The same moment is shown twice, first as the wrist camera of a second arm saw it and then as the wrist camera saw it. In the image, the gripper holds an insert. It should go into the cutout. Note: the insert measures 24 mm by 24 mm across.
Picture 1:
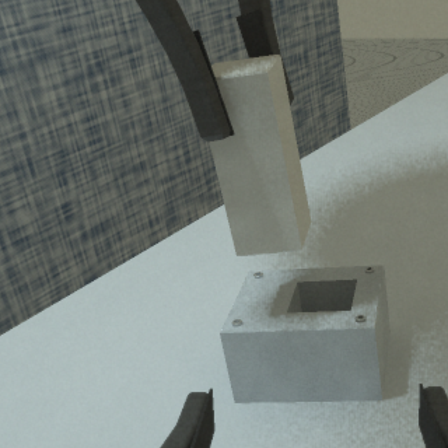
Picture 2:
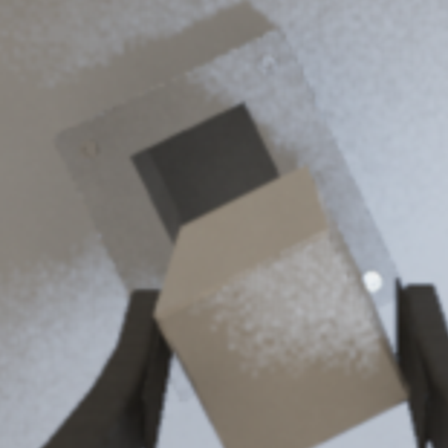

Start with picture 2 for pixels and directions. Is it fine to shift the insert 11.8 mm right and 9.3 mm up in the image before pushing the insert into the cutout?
Not yet. That move goes the wrong way. Shift the insert 11.8 mm left and 9.3 mm up in the image. Then push it straight in.
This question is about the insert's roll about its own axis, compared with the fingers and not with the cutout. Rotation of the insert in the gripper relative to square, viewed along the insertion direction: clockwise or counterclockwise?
Counterclockwise
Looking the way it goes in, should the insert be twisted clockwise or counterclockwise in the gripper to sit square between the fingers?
It should be twisted clockwise in the gripper.
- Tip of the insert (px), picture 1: (275, 240)
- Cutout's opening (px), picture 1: (323, 295)
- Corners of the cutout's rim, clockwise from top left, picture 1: (297, 282), (357, 279), (350, 310), (286, 312)
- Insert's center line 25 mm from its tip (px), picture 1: (262, 176)
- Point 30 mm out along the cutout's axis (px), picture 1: (313, 225)
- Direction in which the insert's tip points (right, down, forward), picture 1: [0.16, 0.87, 0.46]
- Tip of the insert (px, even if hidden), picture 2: (275, 256)
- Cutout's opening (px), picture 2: (214, 185)
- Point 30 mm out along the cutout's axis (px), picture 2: (205, 204)
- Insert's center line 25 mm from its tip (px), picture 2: (278, 288)
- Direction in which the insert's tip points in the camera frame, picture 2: [-0.04, -0.08, 1.00]
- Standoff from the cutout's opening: 27.8 mm
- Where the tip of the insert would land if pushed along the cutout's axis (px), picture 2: (275, 233)
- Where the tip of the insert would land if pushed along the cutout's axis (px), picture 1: (286, 305)
